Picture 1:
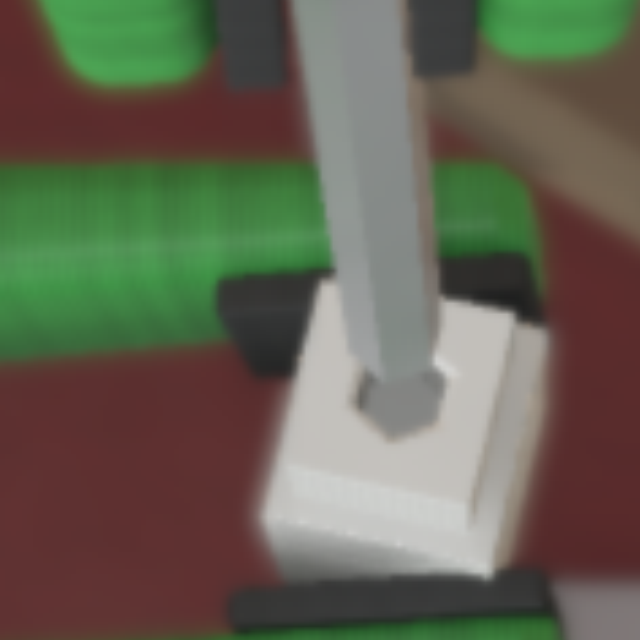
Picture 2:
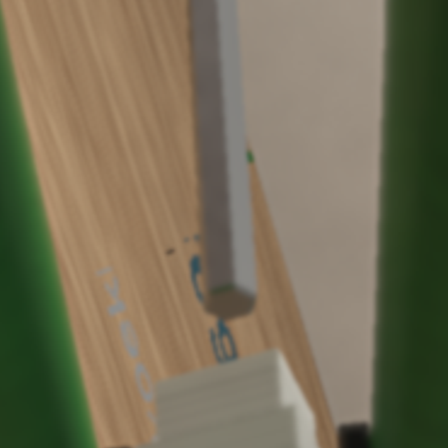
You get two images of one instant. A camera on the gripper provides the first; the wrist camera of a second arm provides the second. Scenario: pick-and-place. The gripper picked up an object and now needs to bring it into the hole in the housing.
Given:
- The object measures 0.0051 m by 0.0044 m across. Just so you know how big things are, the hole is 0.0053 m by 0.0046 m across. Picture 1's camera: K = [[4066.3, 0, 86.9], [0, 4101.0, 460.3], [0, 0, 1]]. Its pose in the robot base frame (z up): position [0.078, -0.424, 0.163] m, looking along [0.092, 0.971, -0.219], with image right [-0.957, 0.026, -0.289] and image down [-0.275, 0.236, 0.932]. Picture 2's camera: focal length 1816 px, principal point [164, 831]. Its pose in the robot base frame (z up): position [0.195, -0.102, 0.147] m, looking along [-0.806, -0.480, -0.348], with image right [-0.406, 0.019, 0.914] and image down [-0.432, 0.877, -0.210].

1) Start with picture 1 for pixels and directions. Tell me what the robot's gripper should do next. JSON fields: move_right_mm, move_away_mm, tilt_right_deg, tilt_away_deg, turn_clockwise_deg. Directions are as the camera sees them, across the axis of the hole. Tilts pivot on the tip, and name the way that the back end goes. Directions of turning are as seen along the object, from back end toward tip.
{"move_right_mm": 0.0, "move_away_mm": 0.0, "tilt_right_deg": 0, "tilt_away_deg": 0, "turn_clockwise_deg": 0}
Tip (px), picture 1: [395, 339]
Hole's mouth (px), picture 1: [401, 389]
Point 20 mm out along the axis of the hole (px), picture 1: [389, 285]
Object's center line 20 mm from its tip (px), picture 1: [381, 224]
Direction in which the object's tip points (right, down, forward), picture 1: [0.10, 0.24, 0.96]
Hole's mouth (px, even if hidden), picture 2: [235, 399]
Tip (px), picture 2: [230, 305]
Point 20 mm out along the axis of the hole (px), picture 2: [224, 219]
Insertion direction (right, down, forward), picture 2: [0.03, 0.91, -0.41]
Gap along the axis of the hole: 1.03 cm
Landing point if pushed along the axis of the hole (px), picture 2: [235, 399]
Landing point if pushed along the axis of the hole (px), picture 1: [401, 390]

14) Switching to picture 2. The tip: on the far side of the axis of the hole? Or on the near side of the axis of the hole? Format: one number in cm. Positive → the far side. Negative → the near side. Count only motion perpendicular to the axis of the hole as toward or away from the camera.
0.00

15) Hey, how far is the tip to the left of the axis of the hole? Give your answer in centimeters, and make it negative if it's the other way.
0.00
